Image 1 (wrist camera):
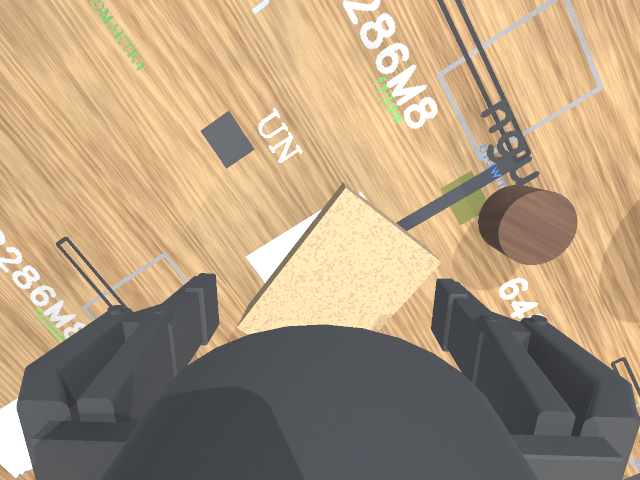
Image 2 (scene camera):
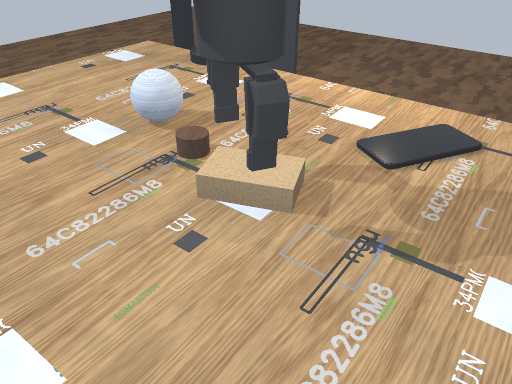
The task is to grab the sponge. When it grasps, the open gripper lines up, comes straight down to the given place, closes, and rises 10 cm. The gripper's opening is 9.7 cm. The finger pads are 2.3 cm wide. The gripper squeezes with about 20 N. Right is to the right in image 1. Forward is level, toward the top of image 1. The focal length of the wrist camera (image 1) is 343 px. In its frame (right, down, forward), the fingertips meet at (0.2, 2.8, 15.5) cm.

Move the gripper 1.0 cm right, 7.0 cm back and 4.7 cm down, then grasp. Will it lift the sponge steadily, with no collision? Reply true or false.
false
